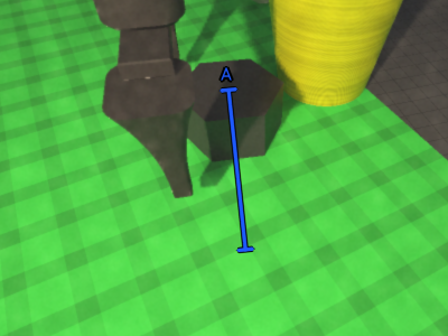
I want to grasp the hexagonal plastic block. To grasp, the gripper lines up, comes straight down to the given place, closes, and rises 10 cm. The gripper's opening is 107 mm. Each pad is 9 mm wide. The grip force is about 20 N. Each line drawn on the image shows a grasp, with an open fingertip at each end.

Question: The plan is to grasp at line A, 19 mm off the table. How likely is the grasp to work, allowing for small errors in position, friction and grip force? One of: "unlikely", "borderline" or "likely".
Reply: unlikely
